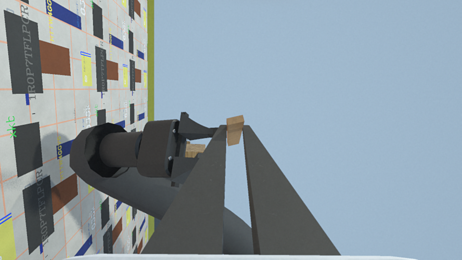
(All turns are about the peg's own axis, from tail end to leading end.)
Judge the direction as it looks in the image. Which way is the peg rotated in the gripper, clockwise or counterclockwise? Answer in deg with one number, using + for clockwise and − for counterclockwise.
-14

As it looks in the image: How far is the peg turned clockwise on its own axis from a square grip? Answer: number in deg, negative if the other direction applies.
-14
